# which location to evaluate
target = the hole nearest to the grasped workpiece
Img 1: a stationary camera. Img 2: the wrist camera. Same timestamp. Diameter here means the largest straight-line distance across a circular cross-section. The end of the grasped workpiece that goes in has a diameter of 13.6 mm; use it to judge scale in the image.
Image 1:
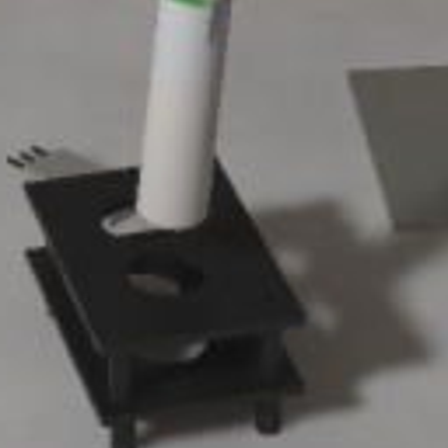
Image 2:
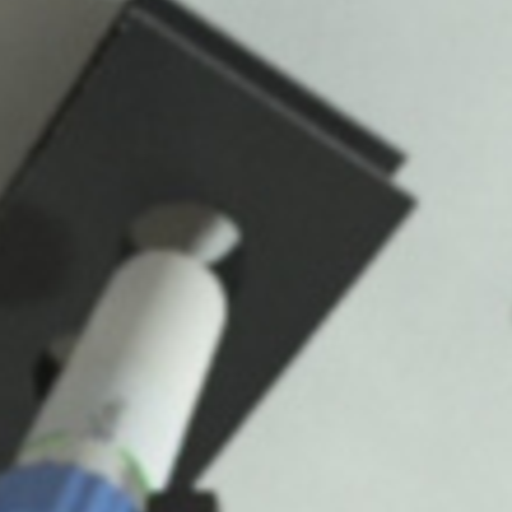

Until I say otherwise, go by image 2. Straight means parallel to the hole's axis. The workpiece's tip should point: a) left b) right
a
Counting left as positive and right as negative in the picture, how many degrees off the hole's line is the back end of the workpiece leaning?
8°
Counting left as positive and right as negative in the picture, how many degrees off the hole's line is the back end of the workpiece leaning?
8°
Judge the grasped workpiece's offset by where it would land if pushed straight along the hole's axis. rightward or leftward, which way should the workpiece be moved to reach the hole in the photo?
rightward
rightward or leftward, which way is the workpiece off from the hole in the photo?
leftward
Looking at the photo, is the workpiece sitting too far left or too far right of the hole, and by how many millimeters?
Too far left, 1 mm
